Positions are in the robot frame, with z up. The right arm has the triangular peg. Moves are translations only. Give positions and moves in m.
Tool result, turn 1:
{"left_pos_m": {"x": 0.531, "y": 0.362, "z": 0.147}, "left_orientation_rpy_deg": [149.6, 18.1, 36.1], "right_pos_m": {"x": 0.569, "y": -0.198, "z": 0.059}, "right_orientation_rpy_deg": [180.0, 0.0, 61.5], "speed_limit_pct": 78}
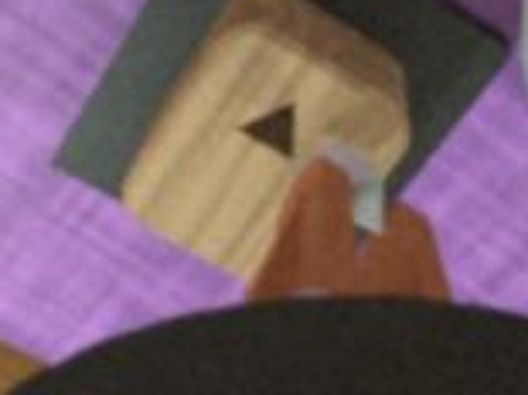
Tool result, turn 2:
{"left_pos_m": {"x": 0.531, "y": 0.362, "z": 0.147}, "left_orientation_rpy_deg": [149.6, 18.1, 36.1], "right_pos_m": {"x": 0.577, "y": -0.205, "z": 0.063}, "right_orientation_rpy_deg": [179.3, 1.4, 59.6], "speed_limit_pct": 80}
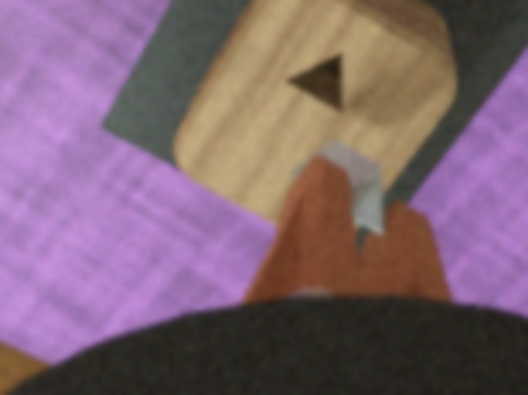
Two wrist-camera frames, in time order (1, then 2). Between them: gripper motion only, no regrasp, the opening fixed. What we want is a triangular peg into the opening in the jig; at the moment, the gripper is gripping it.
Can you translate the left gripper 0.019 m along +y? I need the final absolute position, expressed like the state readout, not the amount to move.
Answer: {"x": 0.531, "y": 0.381, "z": 0.147}
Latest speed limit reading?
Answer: 80%
